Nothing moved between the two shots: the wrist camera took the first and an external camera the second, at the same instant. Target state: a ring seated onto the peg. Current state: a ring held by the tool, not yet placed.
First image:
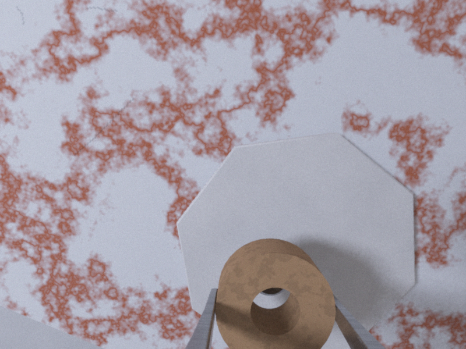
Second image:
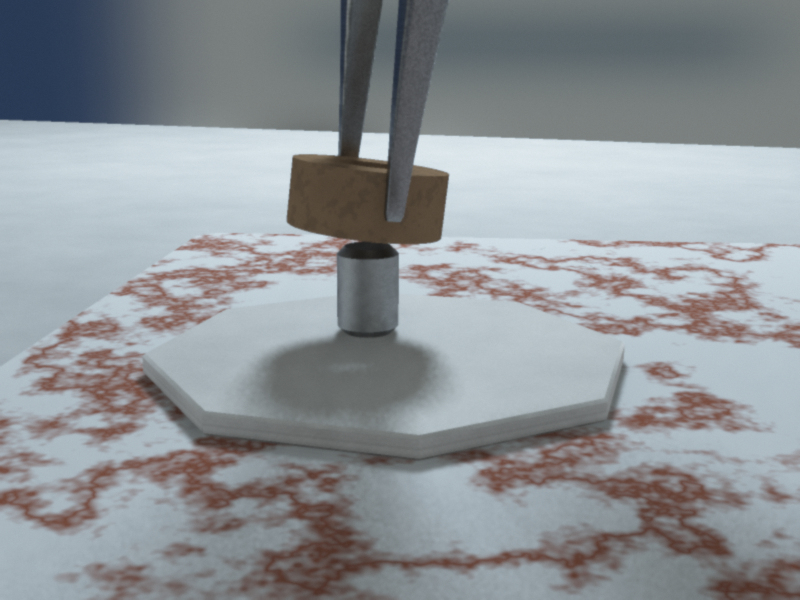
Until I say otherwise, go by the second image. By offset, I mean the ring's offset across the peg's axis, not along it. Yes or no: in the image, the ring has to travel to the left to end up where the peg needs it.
No
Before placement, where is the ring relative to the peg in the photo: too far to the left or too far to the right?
It's too far to the left.
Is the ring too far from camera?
Yes
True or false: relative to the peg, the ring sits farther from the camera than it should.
True
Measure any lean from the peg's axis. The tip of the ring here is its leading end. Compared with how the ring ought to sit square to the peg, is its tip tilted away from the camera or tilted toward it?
Toward it
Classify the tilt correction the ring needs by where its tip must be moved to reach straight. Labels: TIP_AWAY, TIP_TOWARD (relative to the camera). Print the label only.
TIP_AWAY
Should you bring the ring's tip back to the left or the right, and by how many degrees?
The right, 6°
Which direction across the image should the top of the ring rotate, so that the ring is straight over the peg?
Left
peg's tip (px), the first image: (271, 281)
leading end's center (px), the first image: (269, 288)
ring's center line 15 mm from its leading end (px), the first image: (274, 308)
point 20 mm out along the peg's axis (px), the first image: (277, 313)
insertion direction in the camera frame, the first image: [0.02, -0.19, 0.98]
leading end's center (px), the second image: (364, 229)
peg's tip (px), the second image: (367, 245)
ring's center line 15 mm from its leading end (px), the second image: (370, 171)
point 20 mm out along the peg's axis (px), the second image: (367, 168)
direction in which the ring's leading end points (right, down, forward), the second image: [-0.12, 0.97, 0.20]
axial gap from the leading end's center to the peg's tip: 4.1 mm
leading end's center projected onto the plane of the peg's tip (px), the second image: (364, 245)
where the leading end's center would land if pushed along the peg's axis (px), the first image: (268, 282)
